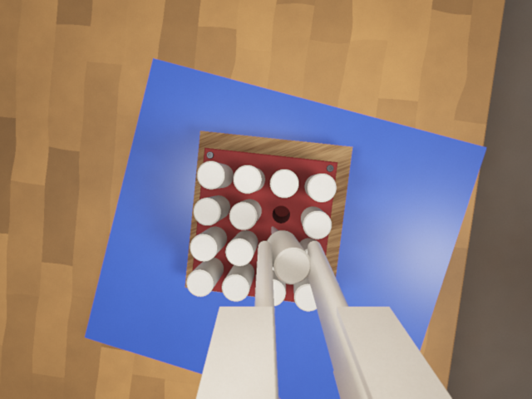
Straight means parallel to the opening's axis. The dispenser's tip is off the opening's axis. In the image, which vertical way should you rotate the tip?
Down
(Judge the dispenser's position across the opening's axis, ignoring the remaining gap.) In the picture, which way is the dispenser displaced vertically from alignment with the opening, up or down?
Down
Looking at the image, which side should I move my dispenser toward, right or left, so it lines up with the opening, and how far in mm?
Right, 6.0 mm
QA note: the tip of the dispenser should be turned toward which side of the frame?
Right
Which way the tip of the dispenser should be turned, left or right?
It should be turned to the right.
